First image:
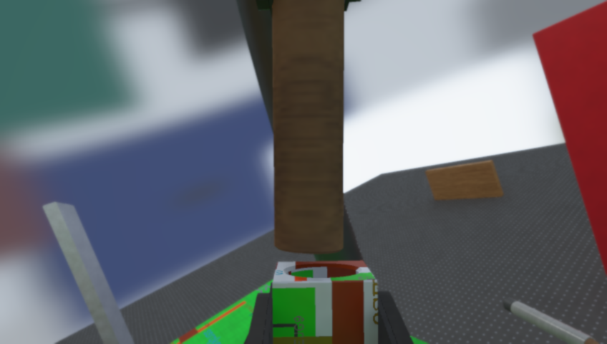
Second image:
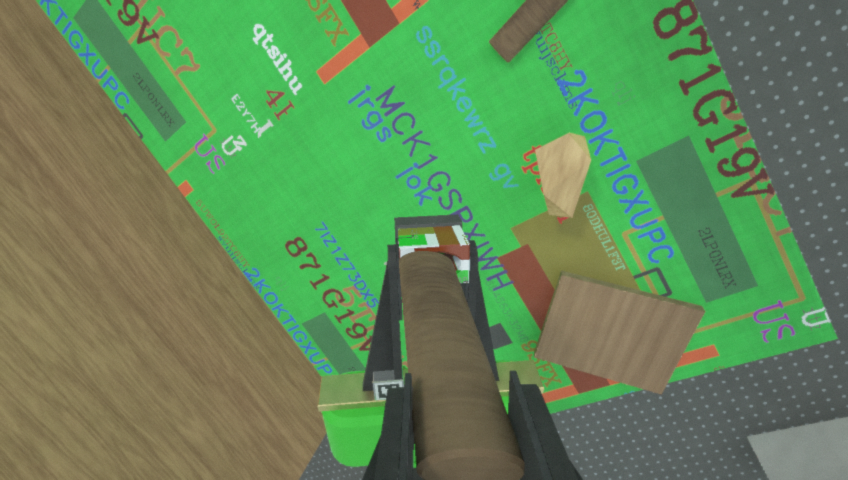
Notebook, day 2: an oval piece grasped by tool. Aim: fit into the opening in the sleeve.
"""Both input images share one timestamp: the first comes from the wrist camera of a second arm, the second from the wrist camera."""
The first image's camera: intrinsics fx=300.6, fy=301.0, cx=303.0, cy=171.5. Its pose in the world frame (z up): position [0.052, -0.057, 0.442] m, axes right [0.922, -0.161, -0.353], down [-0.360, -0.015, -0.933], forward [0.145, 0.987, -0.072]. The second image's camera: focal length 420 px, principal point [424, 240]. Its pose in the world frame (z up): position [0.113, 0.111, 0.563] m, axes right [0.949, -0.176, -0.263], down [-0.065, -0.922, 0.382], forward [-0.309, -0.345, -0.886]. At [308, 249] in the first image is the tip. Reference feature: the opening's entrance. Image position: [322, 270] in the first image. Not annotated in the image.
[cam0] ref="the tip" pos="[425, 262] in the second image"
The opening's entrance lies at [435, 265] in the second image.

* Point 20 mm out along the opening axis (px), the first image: [321, 207]
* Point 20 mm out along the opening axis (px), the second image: [440, 286]
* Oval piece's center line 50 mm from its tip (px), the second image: [441, 331]
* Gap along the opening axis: 5.6 mm
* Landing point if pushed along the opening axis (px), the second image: [424, 257]
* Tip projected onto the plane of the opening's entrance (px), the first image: [308, 266]

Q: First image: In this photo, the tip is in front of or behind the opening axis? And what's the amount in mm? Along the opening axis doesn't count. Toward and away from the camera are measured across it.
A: Behind, 4.0 mm

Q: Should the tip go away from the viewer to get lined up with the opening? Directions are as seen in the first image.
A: No

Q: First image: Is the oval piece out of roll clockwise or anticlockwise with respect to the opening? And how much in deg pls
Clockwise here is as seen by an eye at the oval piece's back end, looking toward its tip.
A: Clockwise, 9°

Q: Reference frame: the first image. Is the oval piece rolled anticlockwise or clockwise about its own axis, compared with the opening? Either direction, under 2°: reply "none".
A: Clockwise

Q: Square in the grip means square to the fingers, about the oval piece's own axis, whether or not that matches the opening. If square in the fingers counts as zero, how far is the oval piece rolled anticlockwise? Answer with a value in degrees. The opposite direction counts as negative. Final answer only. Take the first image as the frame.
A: -10

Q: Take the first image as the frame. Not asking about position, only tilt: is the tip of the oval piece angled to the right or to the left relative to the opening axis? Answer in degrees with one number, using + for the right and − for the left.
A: -1

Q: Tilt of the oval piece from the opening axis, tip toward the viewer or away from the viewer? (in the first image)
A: Away

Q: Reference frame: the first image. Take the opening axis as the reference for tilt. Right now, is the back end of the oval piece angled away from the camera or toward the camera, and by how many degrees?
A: Toward the camera, 2 degrees
